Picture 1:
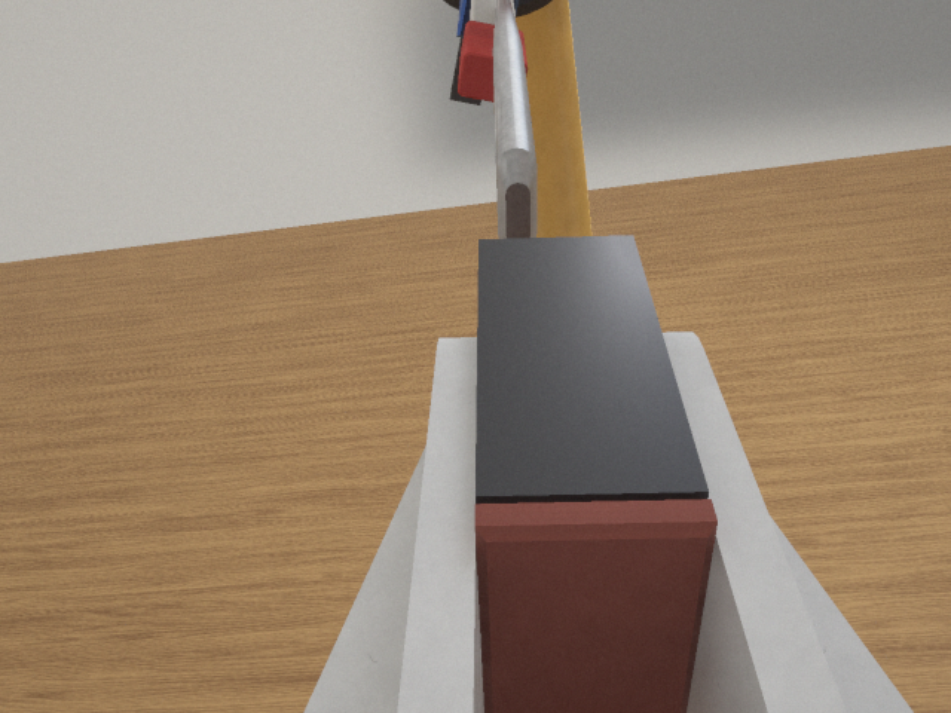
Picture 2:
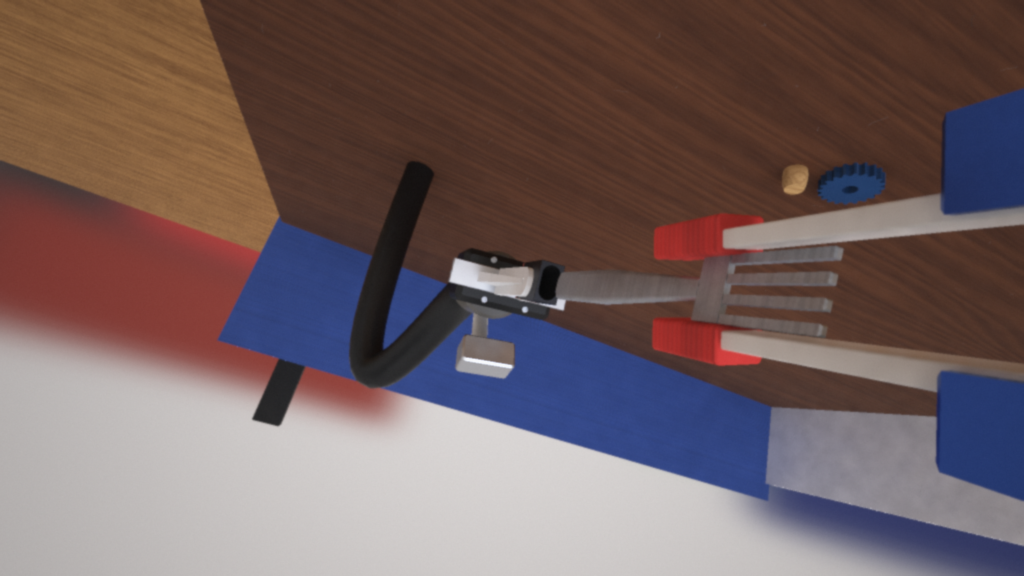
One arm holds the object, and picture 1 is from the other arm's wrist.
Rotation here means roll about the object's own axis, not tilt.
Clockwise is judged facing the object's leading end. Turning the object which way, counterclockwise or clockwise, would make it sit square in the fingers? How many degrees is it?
clockwise, 13°
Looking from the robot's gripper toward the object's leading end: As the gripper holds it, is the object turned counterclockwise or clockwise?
clockwise
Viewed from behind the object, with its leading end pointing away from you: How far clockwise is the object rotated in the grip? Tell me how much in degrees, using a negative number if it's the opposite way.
13
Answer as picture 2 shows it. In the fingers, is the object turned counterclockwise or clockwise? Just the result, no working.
clockwise
